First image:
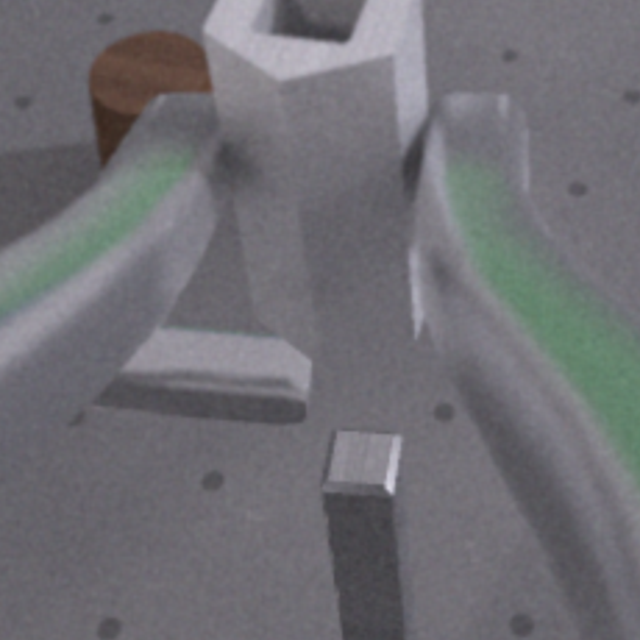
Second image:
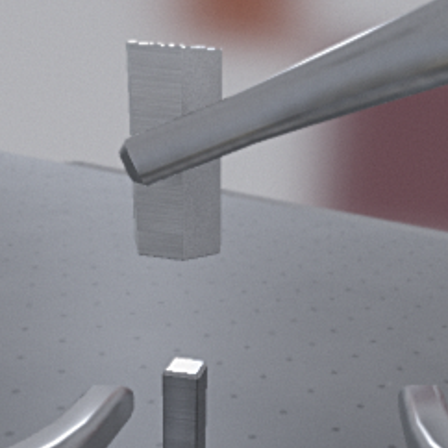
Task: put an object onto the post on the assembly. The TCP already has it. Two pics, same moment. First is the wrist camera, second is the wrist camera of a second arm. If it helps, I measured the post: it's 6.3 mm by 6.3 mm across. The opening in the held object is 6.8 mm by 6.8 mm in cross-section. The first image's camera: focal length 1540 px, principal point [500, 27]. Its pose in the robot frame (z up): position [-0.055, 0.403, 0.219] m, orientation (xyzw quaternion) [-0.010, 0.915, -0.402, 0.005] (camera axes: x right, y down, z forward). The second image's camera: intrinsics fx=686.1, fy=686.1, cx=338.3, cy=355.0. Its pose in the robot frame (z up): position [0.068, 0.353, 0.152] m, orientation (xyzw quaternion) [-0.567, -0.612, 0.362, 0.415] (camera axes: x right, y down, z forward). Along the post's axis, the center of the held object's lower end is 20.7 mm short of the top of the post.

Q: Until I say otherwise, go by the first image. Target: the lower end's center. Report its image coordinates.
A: [348, 295]

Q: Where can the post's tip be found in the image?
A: [361, 457]

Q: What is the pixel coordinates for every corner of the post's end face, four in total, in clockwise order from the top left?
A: [336, 428], [395, 433], [386, 486], [325, 481]

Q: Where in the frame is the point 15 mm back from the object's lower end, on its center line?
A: [332, 163]

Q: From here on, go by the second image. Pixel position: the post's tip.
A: [185, 365]

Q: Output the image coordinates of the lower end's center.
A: [177, 248]

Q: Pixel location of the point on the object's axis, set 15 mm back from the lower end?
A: [175, 152]

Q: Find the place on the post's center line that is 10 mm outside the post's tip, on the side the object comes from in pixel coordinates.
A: [185, 311]

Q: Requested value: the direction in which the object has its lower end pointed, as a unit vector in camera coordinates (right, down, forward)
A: [-0.08, 0.91, 0.40]

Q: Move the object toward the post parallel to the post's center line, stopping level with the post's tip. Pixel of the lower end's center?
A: [176, 364]

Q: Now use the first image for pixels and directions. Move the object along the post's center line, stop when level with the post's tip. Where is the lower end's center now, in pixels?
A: [364, 441]

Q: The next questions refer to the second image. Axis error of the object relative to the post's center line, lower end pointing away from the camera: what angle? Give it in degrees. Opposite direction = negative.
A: 0.4

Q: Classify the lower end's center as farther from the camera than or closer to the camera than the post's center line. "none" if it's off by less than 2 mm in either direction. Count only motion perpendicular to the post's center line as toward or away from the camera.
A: none

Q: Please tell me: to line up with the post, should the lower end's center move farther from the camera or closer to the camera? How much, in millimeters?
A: 0.4 mm closer

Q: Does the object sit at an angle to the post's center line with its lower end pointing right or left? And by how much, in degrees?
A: 1.3 degrees right

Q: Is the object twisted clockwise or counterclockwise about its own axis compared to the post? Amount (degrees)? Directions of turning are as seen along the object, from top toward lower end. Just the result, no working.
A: 5.8 degrees clockwise

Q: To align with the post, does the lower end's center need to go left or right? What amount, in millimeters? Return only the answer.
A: 1.5 mm right

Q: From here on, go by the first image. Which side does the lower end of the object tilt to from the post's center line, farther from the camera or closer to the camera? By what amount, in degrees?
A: 1.3 degrees closer
